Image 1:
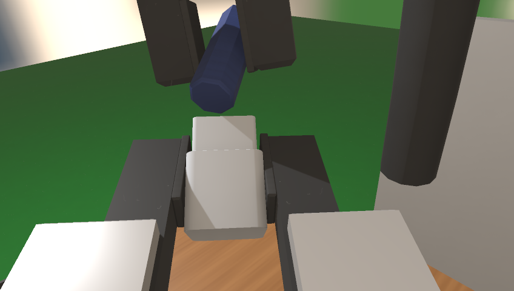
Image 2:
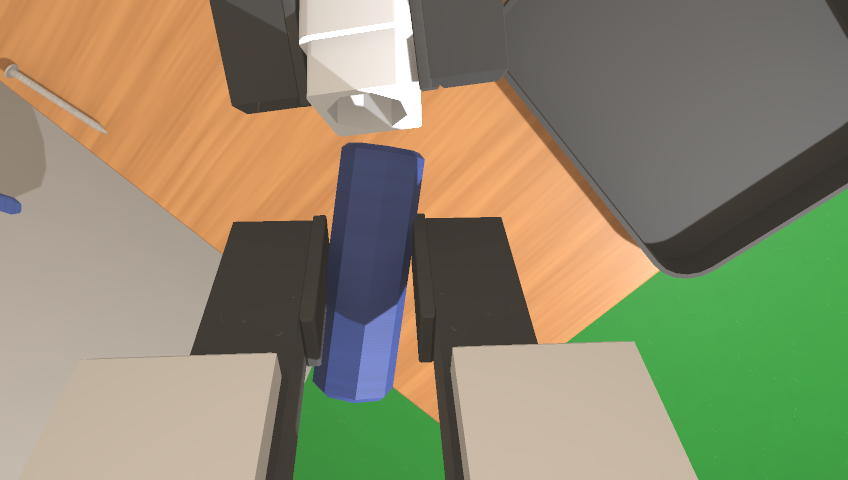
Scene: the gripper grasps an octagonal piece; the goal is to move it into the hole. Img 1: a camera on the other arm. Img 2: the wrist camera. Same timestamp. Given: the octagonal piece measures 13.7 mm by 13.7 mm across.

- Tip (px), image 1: [210, 98]
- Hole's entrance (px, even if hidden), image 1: [225, 129]
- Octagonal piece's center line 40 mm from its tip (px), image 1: [238, 27]
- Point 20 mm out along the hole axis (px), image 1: [224, 74]
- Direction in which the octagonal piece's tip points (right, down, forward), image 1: [-0.18, 0.76, -0.62]
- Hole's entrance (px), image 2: [367, 112]
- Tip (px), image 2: [384, 147]
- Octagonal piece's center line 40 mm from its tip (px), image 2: [355, 366]
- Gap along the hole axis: 9.0 mm
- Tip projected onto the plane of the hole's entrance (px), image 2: [383, 101]
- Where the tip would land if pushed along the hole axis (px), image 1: [210, 124]
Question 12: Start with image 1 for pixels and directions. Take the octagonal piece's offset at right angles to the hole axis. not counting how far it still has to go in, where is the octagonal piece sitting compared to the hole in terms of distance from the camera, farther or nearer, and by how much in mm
nearer, 3.3 mm
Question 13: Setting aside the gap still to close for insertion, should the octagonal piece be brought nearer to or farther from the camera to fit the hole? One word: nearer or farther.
farther
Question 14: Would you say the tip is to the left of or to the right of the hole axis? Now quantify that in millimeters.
Left, 4.2 mm
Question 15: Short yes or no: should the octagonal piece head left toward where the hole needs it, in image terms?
No
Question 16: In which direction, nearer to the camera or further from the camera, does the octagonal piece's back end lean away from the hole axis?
Further
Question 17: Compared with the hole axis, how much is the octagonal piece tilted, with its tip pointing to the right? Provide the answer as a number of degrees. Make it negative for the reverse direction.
-14
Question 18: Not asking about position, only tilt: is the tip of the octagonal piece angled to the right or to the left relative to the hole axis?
Left
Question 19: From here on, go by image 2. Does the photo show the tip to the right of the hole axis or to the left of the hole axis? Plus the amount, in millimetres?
Right, 3.0 mm
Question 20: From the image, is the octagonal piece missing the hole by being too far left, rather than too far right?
No
